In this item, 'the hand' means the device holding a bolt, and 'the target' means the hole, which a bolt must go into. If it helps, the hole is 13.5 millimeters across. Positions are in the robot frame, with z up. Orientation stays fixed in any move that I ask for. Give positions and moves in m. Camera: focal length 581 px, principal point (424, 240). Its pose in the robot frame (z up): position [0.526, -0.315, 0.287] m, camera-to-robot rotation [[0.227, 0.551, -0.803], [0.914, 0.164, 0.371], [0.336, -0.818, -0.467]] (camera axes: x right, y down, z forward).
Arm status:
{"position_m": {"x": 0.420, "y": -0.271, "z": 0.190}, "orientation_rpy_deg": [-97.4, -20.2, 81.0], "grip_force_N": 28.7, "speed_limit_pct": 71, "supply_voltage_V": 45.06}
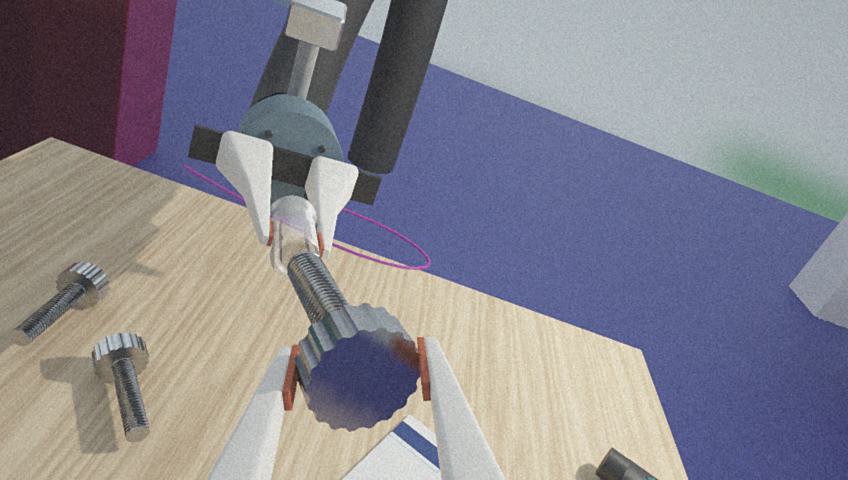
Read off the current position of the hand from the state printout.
{"x": 0.420, "y": -0.271, "z": 0.190}
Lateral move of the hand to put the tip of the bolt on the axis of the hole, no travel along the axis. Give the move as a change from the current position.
{"x": 0.005, "y": 0.005, "z": -0.027}
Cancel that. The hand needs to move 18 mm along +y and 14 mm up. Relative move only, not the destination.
{"x": 0.000, "y": 0.018, "z": 0.014}
